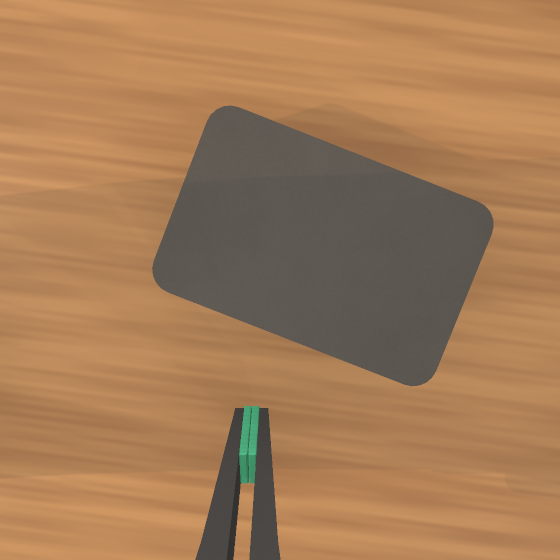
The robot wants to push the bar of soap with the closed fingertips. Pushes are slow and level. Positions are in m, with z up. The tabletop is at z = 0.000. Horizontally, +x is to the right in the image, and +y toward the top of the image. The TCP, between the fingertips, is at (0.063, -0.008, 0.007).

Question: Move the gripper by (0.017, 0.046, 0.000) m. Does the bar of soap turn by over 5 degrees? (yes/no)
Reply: no
